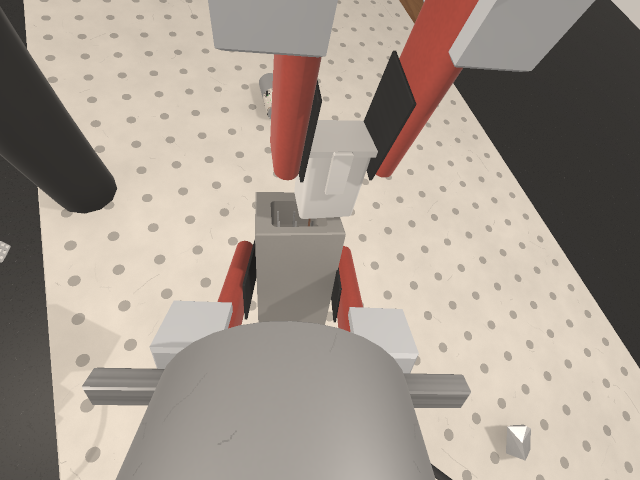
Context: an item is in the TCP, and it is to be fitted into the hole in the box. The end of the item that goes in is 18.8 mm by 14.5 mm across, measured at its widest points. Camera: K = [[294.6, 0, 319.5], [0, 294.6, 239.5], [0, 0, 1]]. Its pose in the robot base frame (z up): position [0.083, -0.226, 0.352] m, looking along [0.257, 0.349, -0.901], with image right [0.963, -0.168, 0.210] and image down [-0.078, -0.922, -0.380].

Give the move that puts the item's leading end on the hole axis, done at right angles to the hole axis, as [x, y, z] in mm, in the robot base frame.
[-8.7, -0.5, 0.3]
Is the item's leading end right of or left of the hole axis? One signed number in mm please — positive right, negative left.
8
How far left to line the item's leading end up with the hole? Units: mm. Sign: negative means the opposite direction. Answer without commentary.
8
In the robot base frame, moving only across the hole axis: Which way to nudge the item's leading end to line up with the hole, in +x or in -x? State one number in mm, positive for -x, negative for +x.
9
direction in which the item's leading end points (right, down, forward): [-0.14, 0.59, 0.79]
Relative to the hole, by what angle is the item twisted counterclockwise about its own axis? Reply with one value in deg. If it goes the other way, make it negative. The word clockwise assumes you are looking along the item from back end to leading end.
4
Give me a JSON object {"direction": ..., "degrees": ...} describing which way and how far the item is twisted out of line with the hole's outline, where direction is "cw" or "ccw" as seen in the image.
{"direction": "ccw", "degrees": 4}
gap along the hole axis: 4 mm
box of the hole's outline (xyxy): [270, 201, 328, 226]
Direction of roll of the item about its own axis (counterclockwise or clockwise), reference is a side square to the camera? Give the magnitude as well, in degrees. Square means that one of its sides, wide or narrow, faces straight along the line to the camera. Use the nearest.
counterclockwise, 21°
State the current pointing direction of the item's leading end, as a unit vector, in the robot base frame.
[0.02, -0.25, -0.97]
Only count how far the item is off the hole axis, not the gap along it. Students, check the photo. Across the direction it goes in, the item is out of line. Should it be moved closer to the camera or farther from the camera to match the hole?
Closer
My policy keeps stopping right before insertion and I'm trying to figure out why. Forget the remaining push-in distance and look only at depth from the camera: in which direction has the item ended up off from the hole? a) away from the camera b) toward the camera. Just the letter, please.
a
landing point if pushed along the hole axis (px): (321, 211)
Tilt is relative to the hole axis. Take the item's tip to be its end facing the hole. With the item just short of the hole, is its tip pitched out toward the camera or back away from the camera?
Back away from the camera
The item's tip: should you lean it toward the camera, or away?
toward
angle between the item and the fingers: 13°
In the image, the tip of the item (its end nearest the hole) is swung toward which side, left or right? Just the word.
left
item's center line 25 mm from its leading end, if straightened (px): (332, 135)
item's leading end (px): (322, 203)
